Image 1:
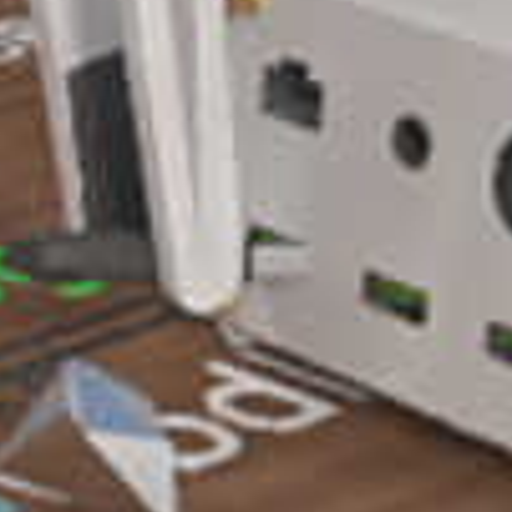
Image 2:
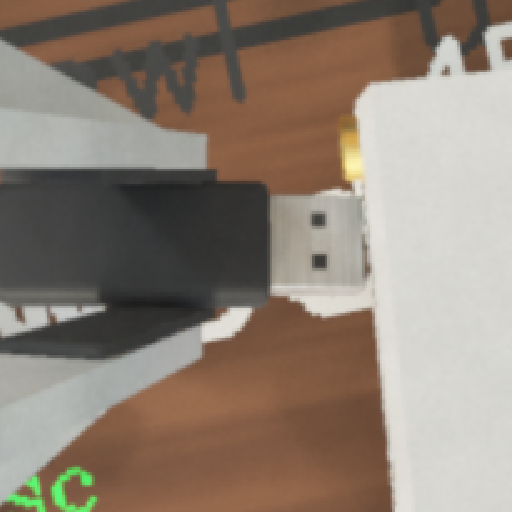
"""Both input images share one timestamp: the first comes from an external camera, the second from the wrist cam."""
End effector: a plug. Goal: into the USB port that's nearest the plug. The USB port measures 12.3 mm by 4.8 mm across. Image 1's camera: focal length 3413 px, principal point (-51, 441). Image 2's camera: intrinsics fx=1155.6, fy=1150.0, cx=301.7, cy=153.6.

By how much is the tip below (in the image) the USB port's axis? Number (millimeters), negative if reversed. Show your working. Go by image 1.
Tip at (283, 261), USB port at (277, 250)
Gap along the axis ≈ 0.8 mm
Pushed straight in, it lands at (287, 260)
Its miss has a component of 12.5 px down in the image
Scale that way ≈ 6.52 px/mm
Offset = 12.5 / 6.52 = 1.9 mm
Final answer: 1.9
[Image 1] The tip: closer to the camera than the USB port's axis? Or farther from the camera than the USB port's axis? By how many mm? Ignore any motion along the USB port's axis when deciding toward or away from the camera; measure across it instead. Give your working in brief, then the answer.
Image 1: tip at (283, 261), USB port at (277, 250)
Image 2: tip at (361, 245), USB port at (366, 228)
Let g be the gap along the axis, d the offset away from image 1's camera, and s the offset downward in image 1
s ≈ 1.9 mm
In image 1 it looks -0.4 mm out along the axis: 0.73 g + 0.69 d = -0.4
In image 2 it looks 0.8 mm out along the axis: 1.0 g + 0.01 s = 0.8
Solving: g = 0.8 mm, d = -1.4 mm
Final answer: closer, 1.4 mm
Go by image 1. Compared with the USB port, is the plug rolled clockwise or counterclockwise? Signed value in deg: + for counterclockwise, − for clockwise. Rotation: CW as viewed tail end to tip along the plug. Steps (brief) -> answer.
Across its tip, its midline runs from (283, 276) to (283, 247)
Matched to the USB port, that would run from (280, 275) to (286, 247)
So it's rolled about 18° counterclockwise
Final answer: 18
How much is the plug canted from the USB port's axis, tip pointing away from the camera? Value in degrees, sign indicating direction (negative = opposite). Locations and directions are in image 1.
-1
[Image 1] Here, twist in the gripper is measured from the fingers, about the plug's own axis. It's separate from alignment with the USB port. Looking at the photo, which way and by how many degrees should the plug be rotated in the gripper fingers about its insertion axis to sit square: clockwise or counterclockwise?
clockwise, 18°
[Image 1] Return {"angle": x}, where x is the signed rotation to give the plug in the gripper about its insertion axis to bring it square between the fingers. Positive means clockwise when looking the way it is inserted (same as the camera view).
{"angle": 18}
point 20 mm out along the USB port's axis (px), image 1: (182, 275)
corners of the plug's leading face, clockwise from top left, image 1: (257, 247), (309, 246), (309, 276), (257, 276)
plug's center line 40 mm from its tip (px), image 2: (38, 242)
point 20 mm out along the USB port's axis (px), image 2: (208, 243)
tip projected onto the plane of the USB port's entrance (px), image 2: (367, 245)
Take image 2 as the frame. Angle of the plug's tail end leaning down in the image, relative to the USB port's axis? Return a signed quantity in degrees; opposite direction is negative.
-6
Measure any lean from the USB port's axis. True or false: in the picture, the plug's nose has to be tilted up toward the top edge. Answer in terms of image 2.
True
